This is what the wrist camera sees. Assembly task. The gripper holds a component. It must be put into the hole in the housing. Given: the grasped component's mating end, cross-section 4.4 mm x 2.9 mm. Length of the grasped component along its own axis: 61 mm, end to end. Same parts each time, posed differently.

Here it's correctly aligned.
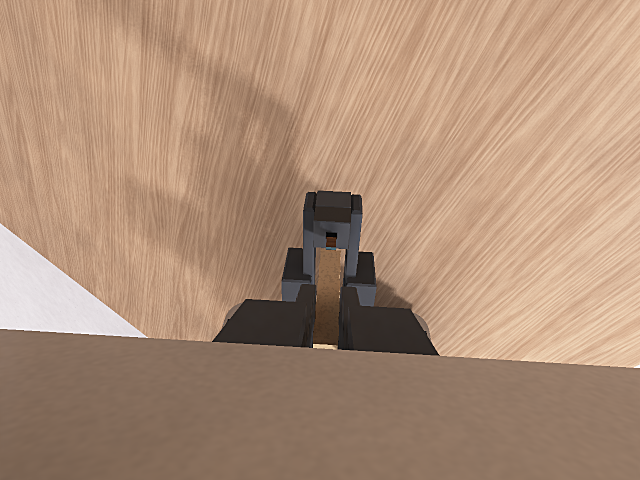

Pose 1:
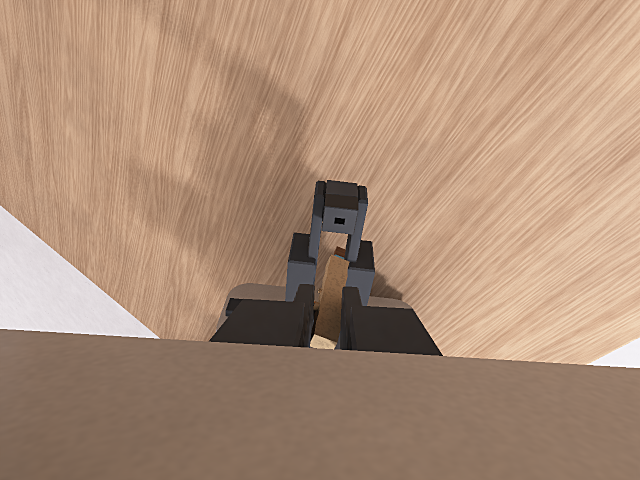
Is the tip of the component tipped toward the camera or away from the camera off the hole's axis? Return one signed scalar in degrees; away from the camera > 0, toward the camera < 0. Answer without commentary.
7.8

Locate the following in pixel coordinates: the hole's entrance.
x=339, y=221

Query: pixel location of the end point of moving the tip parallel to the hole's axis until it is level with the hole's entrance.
x=340, y=223

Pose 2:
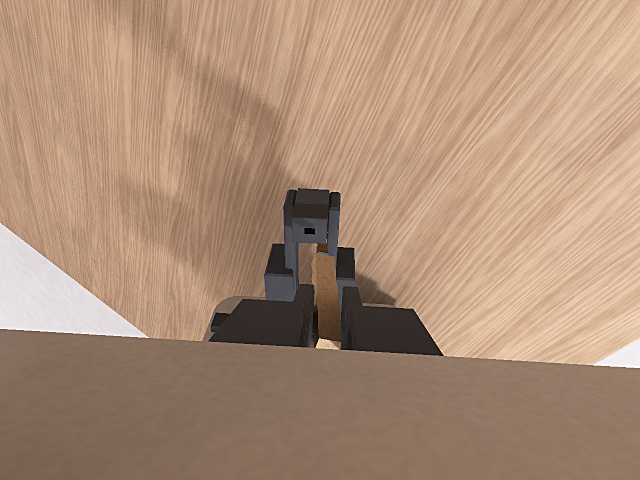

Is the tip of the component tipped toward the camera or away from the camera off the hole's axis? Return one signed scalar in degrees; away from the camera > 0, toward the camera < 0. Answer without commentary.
5.8

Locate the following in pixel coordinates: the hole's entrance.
x=309, y=231

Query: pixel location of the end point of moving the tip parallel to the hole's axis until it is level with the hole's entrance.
x=323, y=231

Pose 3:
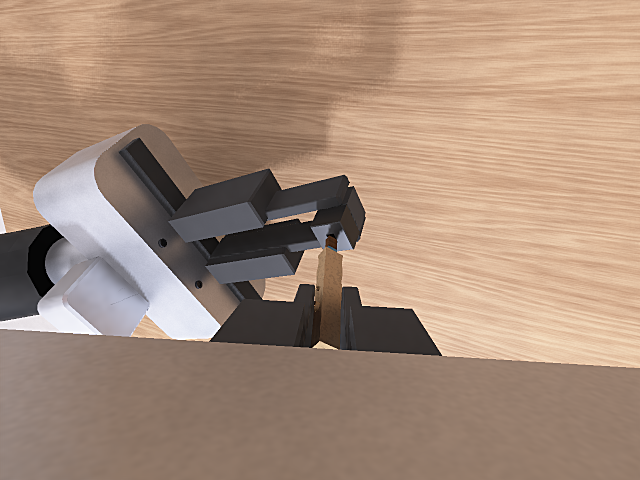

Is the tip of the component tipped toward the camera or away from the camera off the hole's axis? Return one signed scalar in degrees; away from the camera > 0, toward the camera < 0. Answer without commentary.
10.0

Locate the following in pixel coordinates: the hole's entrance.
x=331, y=238

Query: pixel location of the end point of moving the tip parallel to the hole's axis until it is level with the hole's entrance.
x=331, y=238

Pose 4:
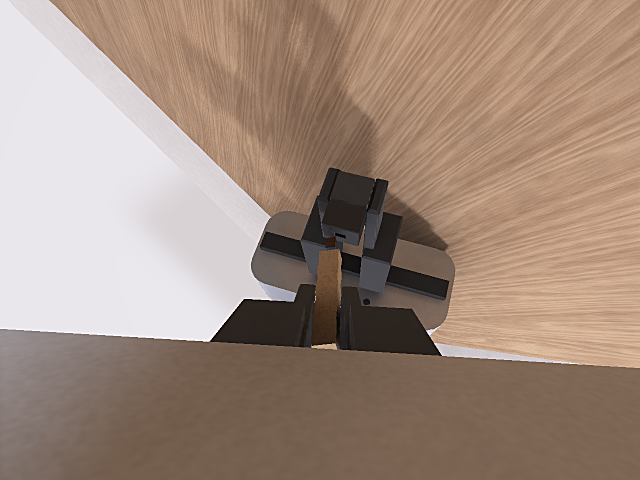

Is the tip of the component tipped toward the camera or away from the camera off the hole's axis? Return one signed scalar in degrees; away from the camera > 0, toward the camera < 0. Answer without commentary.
33.2

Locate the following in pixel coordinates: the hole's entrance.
x=340, y=235

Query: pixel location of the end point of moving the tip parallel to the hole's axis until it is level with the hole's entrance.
x=332, y=236

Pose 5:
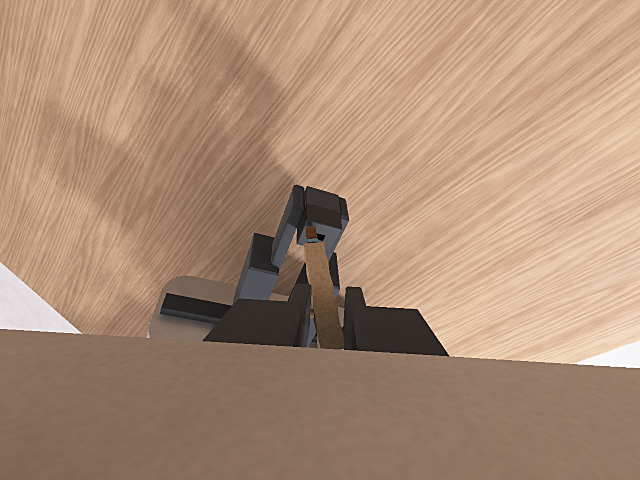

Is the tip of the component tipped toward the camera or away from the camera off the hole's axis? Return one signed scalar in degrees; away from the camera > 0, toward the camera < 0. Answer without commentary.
-5.4

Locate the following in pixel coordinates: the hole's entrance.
x=319, y=237

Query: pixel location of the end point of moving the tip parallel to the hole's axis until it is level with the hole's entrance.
x=310, y=225

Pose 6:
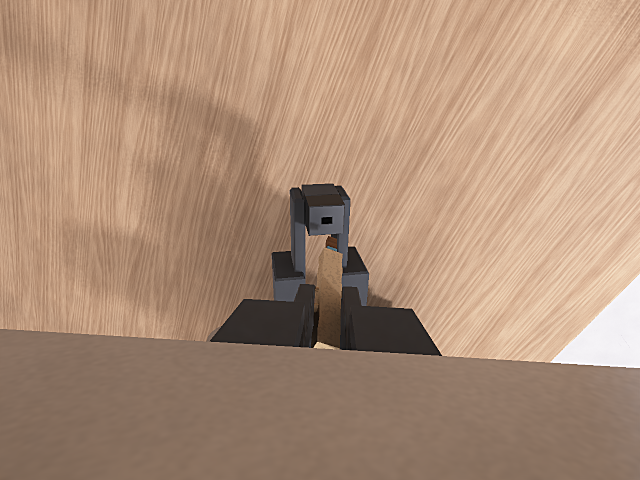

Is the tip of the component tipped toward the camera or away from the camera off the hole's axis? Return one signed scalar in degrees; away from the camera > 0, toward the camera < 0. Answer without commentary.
-2.8

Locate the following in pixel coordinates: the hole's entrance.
x=326, y=220

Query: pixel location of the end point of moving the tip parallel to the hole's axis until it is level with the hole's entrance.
x=327, y=230

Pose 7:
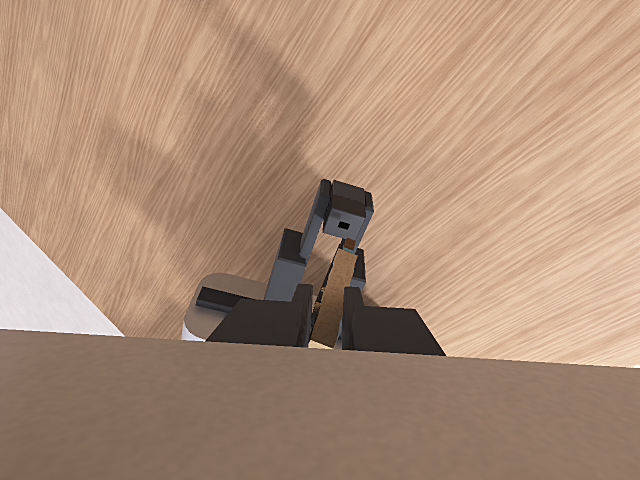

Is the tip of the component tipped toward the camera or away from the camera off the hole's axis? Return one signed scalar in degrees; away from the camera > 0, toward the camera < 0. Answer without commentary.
0.5

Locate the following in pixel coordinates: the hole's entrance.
x=343, y=225

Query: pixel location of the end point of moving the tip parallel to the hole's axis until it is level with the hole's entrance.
x=350, y=226
